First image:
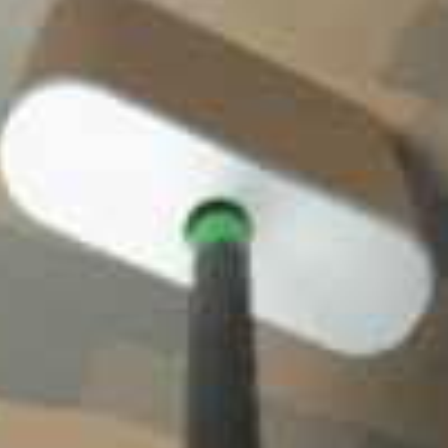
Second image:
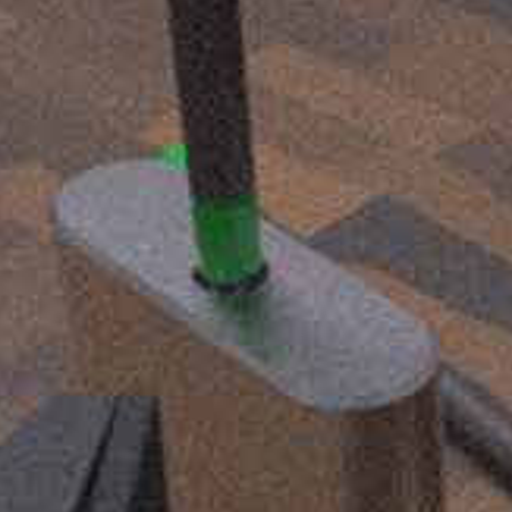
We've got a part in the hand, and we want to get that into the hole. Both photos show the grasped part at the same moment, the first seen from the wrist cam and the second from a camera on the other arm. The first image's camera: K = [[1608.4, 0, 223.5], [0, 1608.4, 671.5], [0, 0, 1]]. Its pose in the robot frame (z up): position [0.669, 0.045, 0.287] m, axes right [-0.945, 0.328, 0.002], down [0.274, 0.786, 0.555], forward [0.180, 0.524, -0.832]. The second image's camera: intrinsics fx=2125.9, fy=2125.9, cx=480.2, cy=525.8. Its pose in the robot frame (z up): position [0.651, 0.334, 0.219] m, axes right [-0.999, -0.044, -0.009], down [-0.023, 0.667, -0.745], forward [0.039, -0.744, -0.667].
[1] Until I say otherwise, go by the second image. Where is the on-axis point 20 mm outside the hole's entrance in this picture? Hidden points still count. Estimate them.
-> (216, 134)
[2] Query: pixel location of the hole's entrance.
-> (230, 271)
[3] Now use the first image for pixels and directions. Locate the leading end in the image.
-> (220, 238)
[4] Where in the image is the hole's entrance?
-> (217, 231)
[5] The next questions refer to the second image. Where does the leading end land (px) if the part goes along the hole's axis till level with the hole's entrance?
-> (231, 275)
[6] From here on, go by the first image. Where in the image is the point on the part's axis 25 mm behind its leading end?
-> (221, 303)
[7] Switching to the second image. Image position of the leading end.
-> (230, 268)
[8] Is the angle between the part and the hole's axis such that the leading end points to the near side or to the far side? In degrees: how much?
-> 0 deg
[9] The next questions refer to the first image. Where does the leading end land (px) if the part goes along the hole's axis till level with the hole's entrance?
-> (220, 236)
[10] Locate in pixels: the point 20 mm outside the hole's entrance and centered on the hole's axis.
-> (217, 281)
